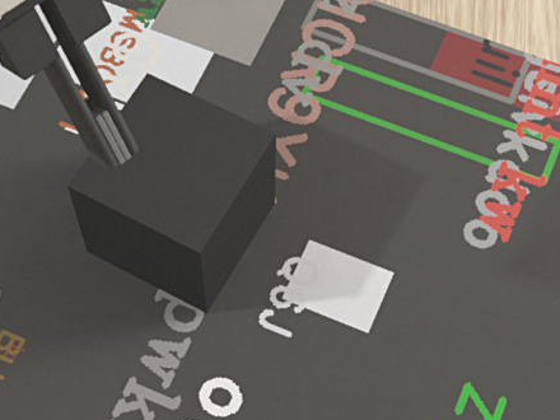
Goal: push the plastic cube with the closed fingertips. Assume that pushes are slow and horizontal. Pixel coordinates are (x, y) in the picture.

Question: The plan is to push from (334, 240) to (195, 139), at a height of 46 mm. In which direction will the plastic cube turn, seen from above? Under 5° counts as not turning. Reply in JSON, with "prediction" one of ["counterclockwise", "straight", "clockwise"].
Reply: {"prediction": "counterclockwise"}
